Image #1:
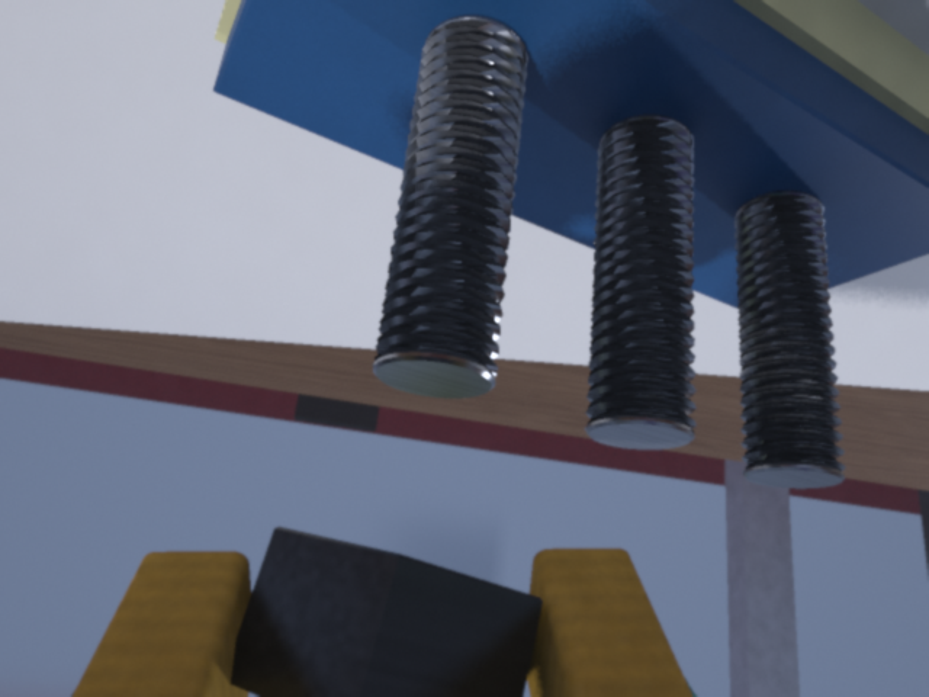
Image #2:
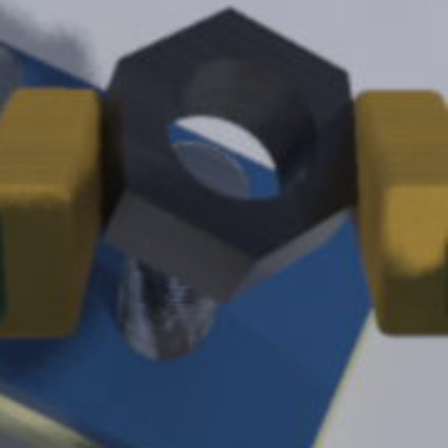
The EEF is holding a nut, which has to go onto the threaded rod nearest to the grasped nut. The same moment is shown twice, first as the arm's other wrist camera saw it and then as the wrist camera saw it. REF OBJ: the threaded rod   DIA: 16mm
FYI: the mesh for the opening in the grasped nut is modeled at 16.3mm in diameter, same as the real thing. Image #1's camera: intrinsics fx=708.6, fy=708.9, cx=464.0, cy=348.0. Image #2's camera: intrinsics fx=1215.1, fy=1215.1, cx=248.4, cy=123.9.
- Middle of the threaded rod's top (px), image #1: (433, 380)
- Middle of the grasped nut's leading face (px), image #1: (412, 567)
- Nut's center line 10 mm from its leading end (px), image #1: (384, 671)
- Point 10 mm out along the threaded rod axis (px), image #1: (423, 460)
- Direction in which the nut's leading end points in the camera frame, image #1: [0.25, -0.90, 0.35]
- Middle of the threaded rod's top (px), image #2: (192, 192)
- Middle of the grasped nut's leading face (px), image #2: (210, 181)
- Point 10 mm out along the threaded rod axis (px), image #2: (200, 159)
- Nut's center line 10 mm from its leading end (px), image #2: (234, 142)
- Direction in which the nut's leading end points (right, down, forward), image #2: [-0.28, 0.45, 0.85]
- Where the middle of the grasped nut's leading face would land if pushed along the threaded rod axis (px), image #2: (190, 255)
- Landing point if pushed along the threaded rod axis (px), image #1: (439, 357)
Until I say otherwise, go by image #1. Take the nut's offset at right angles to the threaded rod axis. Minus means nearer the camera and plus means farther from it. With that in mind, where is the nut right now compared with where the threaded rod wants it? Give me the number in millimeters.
-9.0 mm
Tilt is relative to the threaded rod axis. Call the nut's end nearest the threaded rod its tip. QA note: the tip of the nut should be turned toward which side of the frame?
Left
